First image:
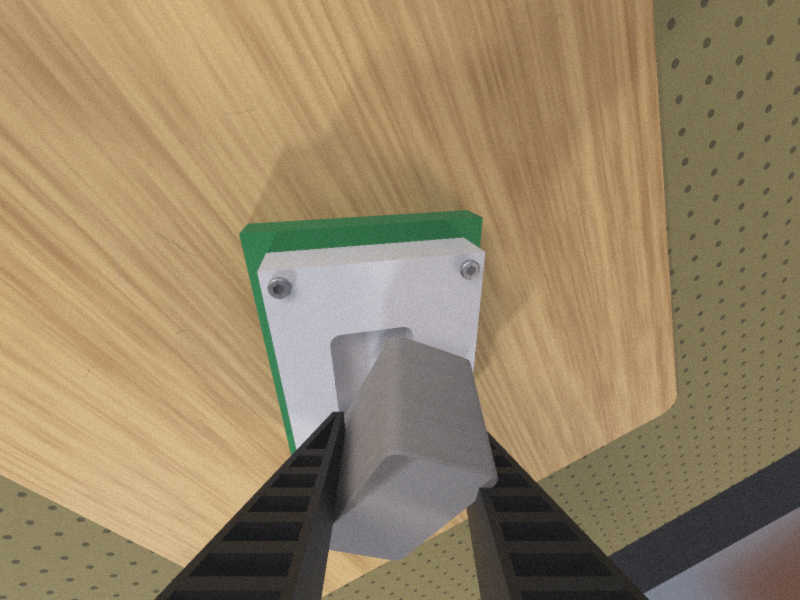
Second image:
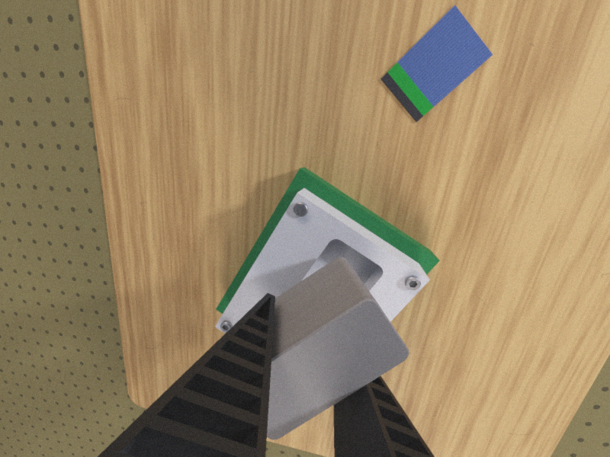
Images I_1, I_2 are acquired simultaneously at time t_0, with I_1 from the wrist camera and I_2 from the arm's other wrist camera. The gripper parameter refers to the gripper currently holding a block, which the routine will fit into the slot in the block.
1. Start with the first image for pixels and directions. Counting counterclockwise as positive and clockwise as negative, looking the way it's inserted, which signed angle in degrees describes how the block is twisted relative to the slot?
-24°
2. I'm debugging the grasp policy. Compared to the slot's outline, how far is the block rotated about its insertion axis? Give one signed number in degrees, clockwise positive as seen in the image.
24°
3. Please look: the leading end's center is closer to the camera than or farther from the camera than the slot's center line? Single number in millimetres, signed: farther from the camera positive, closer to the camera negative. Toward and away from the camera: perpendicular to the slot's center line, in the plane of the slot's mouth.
-5
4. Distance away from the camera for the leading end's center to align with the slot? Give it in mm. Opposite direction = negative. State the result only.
+5
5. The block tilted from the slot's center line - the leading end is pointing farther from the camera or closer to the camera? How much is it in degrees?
7° closer
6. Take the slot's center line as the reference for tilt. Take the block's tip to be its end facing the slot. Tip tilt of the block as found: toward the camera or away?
As found, the tip is tilted 7° toward the camera.
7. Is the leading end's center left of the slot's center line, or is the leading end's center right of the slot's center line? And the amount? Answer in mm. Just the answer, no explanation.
7 mm right
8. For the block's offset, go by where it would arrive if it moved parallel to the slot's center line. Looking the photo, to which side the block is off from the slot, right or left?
Right
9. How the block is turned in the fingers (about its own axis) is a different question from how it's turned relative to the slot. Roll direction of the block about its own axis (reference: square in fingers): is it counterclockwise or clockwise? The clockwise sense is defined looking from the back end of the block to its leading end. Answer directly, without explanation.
clockwise
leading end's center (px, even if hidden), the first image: (396, 401)
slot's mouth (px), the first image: (376, 396)
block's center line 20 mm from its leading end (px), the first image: (396, 455)
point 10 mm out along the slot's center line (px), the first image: (380, 414)
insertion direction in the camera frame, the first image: [-0.21, -0.43, 0.88]
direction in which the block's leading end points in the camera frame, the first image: [0.00, -0.58, 0.81]
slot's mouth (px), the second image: (325, 297)
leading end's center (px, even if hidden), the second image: (306, 310)
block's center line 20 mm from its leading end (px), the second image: (312, 339)
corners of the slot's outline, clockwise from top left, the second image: (333, 235), (386, 270), (318, 350), (272, 320)
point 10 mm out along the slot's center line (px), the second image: (323, 308)
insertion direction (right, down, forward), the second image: [0.16, -0.27, 0.95]
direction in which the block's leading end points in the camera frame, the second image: [-0.10, -0.25, 0.96]
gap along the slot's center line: 11 mm
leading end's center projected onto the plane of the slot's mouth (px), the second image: (309, 298)
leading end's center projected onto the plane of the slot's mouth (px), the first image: (390, 382)
